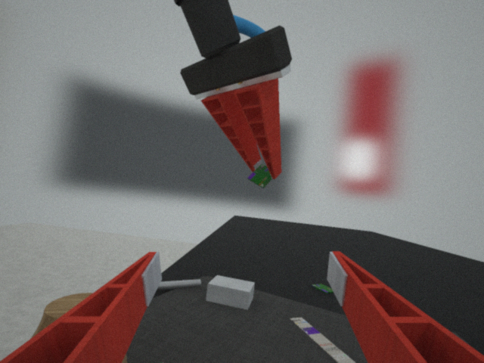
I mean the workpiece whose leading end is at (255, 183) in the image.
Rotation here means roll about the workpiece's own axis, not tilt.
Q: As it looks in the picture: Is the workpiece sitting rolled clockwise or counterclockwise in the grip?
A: clockwise

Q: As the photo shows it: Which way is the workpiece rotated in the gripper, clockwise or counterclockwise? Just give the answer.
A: clockwise
